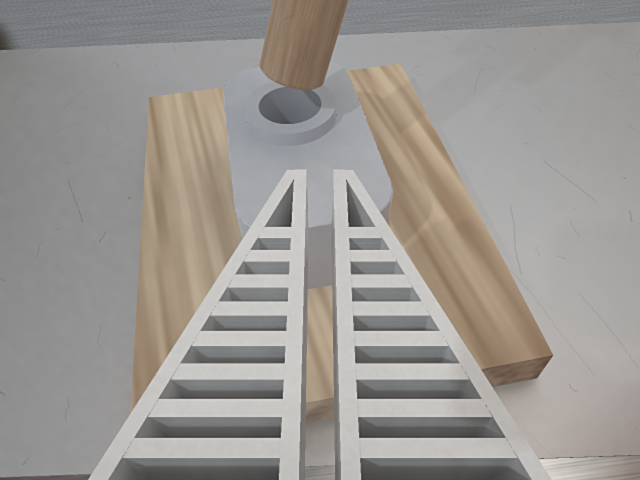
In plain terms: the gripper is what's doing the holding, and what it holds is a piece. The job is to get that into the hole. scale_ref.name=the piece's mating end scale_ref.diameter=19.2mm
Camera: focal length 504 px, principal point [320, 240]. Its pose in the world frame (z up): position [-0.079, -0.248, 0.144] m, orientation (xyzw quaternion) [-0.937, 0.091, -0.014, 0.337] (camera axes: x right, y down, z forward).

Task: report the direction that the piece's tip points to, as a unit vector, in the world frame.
[-0.34, -0.14, -0.93]
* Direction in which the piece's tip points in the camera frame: [-0.27, 0.75, 0.60]
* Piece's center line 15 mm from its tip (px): [304, 24]

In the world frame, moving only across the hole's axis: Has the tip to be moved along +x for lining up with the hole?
No

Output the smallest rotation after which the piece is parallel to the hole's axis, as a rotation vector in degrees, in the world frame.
[8, -20, 0]
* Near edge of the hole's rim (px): [291, 124]
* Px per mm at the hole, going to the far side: 1.9

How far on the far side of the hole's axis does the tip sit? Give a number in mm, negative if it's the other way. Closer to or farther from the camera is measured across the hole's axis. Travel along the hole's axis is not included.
-5.1

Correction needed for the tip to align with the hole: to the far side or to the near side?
Far side

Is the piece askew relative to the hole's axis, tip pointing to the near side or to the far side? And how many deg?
Near side, 10°

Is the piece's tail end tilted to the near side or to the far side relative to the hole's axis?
Far side

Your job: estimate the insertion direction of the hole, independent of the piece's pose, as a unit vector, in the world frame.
[0.00, 0.00, -1.00]
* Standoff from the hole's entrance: 13.2 mm
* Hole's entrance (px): [290, 104]

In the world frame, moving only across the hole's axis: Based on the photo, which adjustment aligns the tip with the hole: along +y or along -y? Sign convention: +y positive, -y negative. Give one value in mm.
5.2
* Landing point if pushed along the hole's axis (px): [294, 113]
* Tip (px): [291, 76]
